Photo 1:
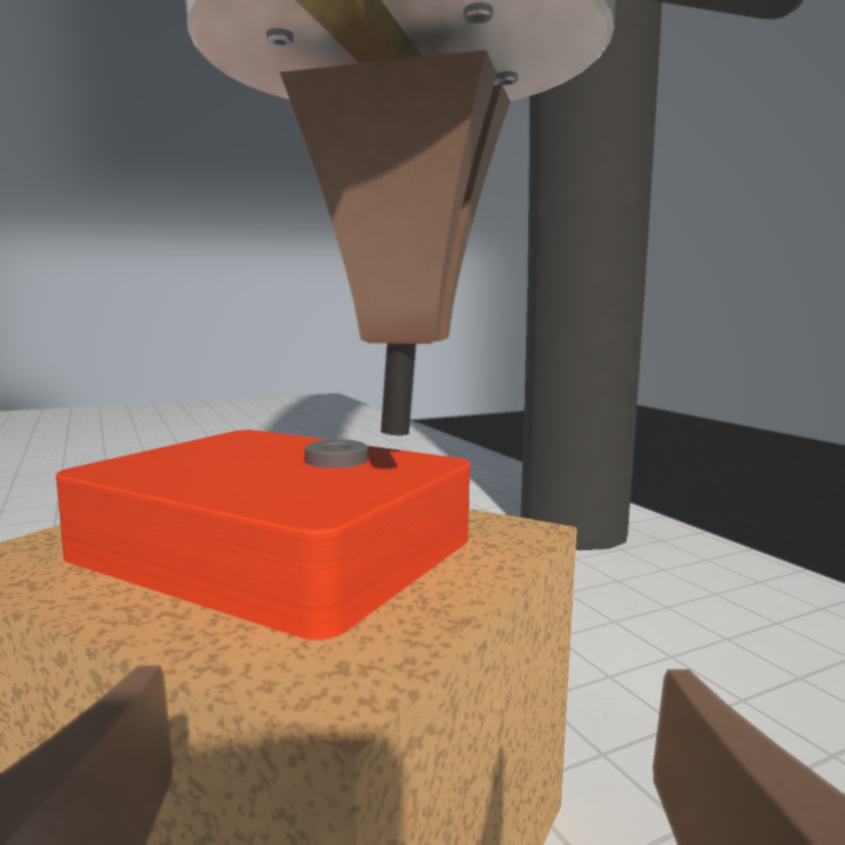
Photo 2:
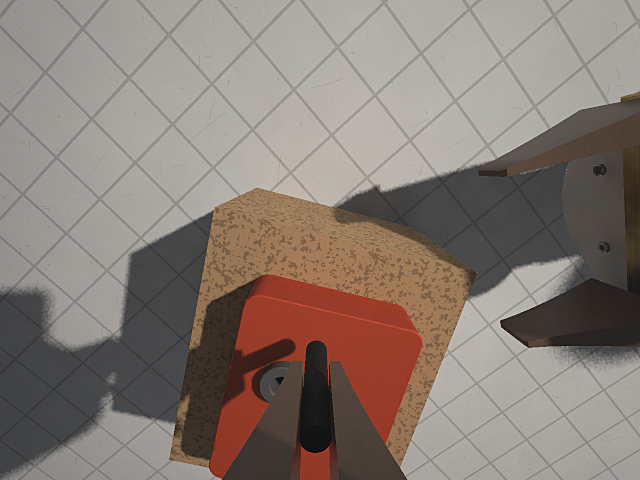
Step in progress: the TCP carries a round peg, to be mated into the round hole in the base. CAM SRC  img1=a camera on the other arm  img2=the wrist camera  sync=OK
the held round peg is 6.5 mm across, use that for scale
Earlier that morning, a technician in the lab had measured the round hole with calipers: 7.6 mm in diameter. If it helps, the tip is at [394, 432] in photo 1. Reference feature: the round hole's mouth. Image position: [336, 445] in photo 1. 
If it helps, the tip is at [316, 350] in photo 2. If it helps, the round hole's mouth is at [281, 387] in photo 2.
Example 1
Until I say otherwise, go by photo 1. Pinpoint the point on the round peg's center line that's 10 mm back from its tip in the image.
[398, 388]
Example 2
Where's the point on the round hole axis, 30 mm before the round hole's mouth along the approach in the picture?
[334, 324]
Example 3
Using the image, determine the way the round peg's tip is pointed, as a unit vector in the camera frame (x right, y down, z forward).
[-0.08, 0.98, 0.20]
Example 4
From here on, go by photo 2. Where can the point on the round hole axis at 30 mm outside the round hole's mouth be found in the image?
[268, 467]
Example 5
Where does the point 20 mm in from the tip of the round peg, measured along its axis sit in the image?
[315, 390]
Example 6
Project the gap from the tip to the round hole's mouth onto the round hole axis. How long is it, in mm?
7 mm
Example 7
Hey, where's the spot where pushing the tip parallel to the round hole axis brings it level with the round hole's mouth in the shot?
[316, 338]
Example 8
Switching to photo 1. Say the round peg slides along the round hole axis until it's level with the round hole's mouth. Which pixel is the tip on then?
[394, 462]
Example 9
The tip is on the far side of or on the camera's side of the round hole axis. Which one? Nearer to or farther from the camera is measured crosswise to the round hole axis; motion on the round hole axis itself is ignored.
Camera's side
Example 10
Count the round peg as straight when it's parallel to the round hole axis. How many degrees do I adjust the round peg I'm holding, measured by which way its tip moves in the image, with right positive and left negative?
4.0°
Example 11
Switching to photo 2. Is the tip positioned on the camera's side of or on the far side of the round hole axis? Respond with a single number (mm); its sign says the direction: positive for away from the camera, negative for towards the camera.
-20
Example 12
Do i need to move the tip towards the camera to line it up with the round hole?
No
